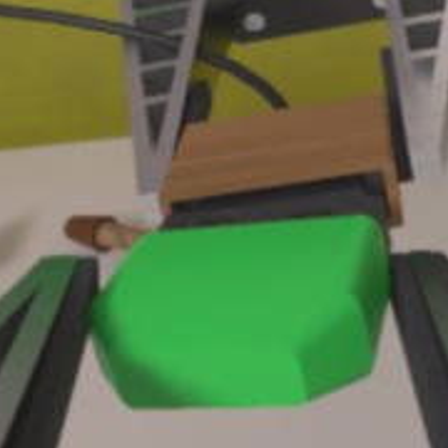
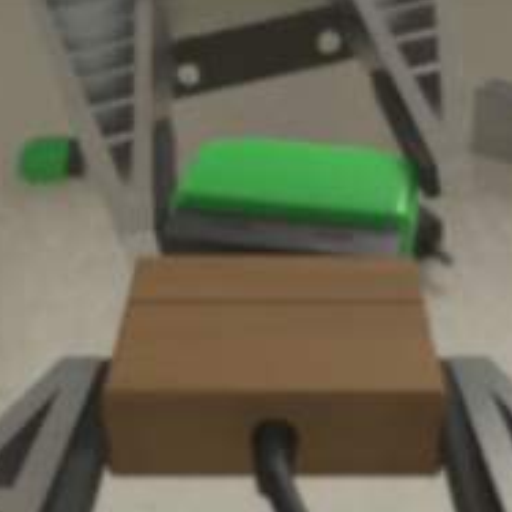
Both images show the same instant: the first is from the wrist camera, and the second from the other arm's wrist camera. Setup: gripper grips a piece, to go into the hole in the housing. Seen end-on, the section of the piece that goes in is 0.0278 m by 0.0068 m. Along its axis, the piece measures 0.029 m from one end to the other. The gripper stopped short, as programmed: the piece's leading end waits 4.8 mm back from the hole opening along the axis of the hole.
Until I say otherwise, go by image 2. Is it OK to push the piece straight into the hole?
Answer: Not yet. Tilt the piece's tail end 10 degrees left, pivoting on its leading end. Then slide it straight in.

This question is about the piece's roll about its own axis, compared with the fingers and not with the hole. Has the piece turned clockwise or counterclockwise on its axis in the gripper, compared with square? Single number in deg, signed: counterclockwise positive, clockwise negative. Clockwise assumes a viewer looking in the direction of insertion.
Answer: +13

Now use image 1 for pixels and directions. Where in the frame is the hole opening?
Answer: [279, 210]

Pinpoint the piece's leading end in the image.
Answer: [277, 228]

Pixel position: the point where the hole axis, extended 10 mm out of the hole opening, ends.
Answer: [274, 249]

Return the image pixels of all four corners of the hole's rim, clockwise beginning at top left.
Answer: [168, 201], [383, 169], [392, 218], [181, 249]

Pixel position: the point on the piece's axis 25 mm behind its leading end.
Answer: [217, 353]

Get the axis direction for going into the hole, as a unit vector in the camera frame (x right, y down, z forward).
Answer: [0.10, -0.27, 0.96]

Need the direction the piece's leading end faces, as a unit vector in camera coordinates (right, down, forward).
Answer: [0.26, -0.30, 0.92]

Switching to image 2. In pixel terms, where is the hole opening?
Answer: [276, 294]

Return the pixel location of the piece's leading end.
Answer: [276, 272]

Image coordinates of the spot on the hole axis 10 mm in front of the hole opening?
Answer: [276, 249]

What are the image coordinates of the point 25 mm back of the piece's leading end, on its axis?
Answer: [309, 178]

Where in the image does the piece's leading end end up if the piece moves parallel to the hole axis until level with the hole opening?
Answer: [276, 294]

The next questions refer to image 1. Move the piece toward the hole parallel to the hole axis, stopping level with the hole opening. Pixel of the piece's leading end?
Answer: [279, 210]
